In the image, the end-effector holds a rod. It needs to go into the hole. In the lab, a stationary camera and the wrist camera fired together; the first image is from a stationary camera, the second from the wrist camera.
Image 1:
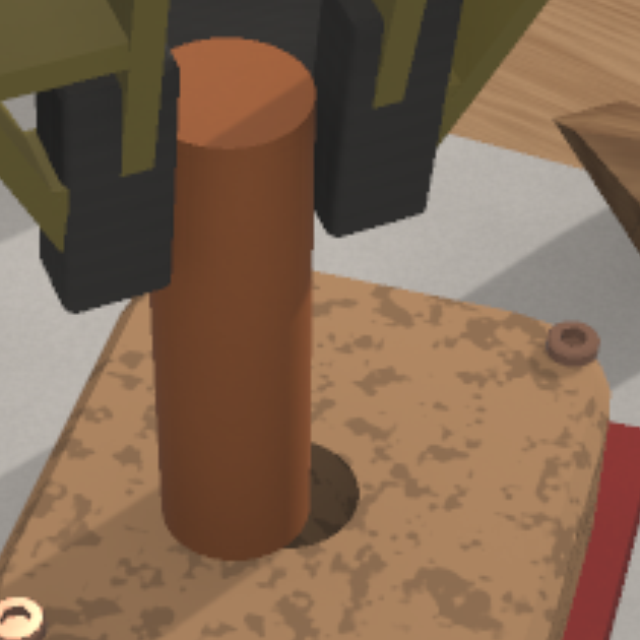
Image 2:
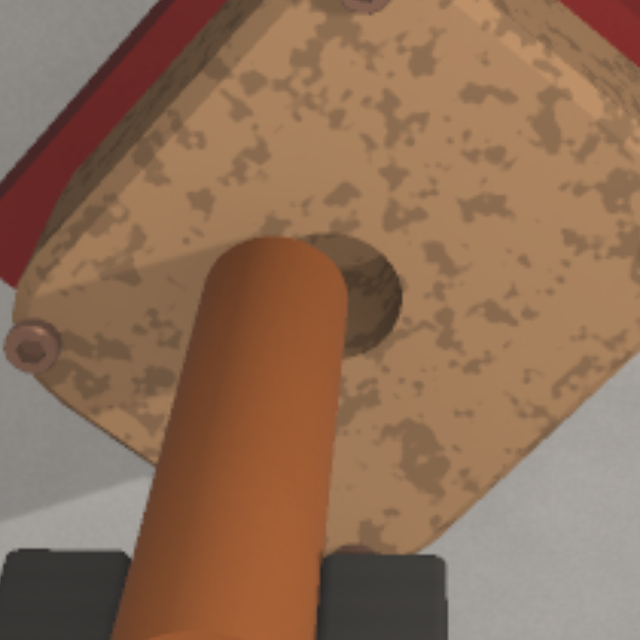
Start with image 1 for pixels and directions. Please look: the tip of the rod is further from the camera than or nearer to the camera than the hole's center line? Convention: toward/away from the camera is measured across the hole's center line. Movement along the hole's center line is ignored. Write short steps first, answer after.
Image 1: tip at (235, 504), hole at (284, 492)
Image 2: tip at (275, 299), hole at (328, 297)
Let g be the gap along the axis, d the offset away from image 1's camera, and s the offset to the right in image 1
s ≈ -4.8 mm
In image 1 it looks -1.2 mm out along the axis: 0.67 g + 0.74 d + 0.01 s = -1.2
In image 2 it looks 0.8 mm out along the axis: 0.54 g - 0.81 d + 0.24 s = 0.8
Solving: g = 0.5 mm, d = -2.0 mm
=> Nearer
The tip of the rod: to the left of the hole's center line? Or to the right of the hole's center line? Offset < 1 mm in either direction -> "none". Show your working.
Tip at (235, 504), hole at (284, 492)
Gap along the axis ≈ 0.6 mm
Pushed straight in, it lands at (235, 508)
Its miss has a component of 49.2 px to the left
Scale that way ≈ 10.29 px/mm
Offset = 49.2 / 10.29 = 4.8 mm
=> Left
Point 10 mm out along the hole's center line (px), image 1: (285, 421)
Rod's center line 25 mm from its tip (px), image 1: (231, 317)
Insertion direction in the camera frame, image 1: [-0.05, 0.67, 0.74]
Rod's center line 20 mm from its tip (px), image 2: (252, 429)
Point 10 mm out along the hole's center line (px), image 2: (321, 357)
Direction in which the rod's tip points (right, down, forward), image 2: [0.01, -0.33, 0.94]
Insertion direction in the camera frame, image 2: [0.01, -0.33, 0.94]
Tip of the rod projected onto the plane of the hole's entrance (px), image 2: (276, 296)
